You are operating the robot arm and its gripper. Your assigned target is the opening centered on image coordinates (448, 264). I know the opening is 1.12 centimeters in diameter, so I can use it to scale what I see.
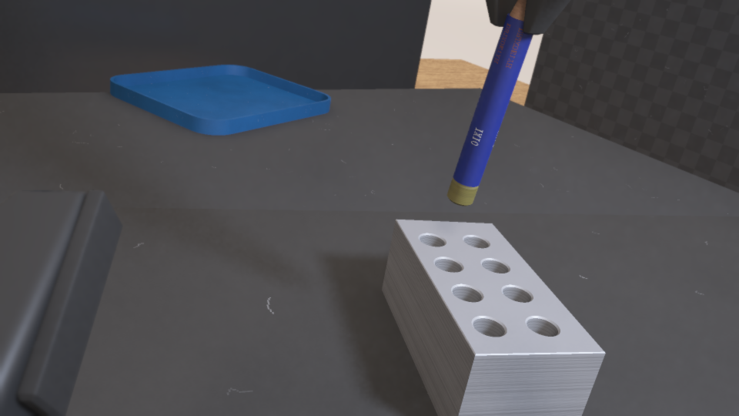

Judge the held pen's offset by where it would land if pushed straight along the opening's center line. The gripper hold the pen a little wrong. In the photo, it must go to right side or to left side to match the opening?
Right side

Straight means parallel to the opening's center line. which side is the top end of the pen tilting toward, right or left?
right

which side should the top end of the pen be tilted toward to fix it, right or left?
left

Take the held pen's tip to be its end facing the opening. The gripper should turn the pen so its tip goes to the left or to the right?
So the tip goes to the right.

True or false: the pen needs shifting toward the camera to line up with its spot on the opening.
False

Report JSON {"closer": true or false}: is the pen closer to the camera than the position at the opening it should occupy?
{"closer": true}

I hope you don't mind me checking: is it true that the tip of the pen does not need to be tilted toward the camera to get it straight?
No

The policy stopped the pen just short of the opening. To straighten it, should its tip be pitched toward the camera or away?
Its tip should be pitched toward the camera.
